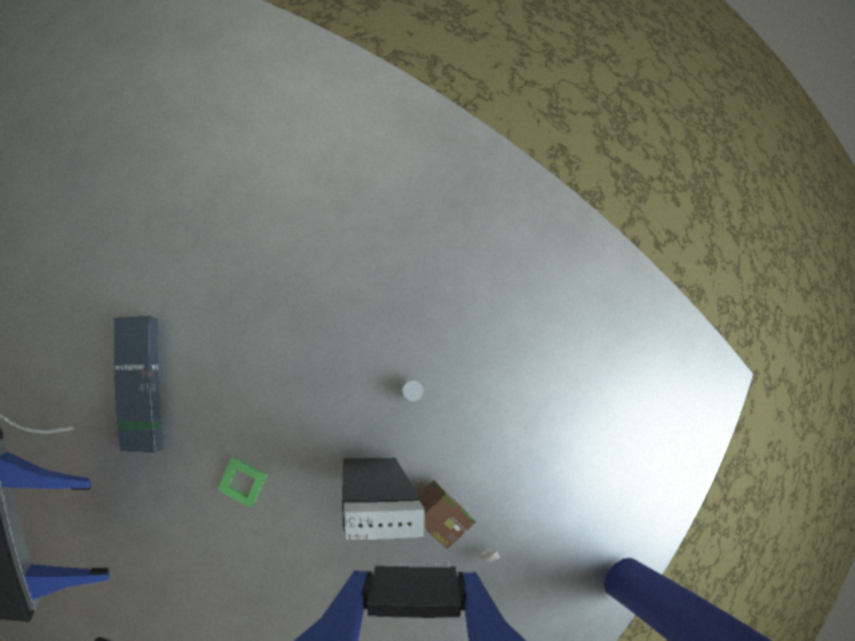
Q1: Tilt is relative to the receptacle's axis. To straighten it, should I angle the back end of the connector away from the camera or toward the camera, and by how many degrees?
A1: Toward the camera, 2 degrees

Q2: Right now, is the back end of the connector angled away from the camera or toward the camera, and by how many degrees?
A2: Away from the camera, 2 degrees

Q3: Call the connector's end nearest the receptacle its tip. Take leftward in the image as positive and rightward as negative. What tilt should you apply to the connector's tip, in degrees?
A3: 12°

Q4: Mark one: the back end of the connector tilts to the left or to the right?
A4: left

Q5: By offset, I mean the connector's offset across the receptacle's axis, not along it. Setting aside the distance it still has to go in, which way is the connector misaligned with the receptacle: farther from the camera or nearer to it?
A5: Farther

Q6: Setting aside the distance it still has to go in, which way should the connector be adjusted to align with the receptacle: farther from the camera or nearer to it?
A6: Nearer

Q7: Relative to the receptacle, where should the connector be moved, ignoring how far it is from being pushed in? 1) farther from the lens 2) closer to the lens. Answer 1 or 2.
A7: 2

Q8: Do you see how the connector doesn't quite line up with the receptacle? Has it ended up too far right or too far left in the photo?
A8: It's ended up too far right.

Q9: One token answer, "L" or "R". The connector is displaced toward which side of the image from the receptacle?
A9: R

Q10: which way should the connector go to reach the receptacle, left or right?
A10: left
